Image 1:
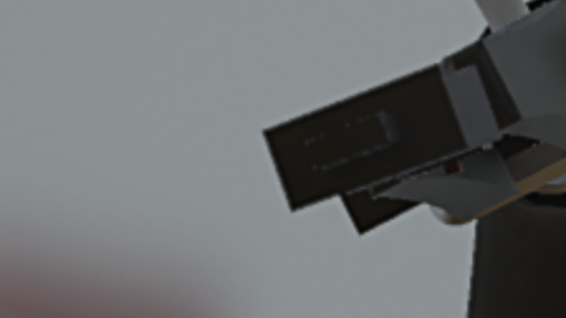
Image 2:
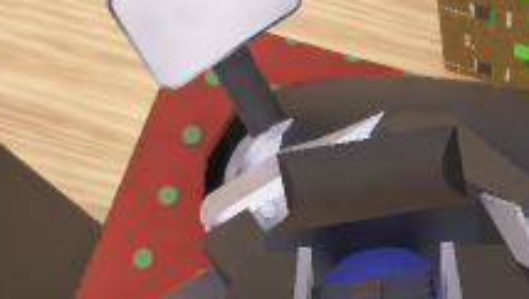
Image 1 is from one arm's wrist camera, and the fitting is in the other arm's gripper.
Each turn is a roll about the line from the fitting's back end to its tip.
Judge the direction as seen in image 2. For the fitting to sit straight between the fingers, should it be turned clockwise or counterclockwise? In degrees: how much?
Clockwise, 7.5°

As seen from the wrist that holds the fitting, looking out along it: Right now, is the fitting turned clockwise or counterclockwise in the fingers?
Counterclockwise

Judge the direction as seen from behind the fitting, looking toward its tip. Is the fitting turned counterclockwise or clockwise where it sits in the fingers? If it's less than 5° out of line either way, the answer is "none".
Counterclockwise

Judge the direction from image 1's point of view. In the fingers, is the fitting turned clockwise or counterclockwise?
Clockwise
